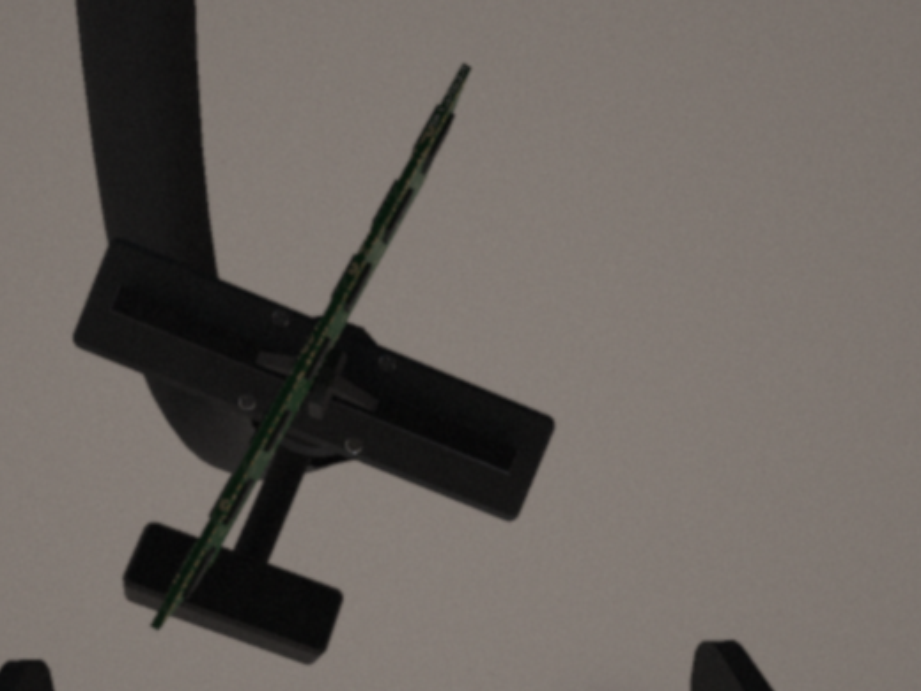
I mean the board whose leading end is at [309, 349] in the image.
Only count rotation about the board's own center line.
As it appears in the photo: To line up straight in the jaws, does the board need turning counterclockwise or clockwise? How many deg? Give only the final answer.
7 degrees counterclockwise

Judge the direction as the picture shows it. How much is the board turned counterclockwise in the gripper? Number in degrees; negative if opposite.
-7
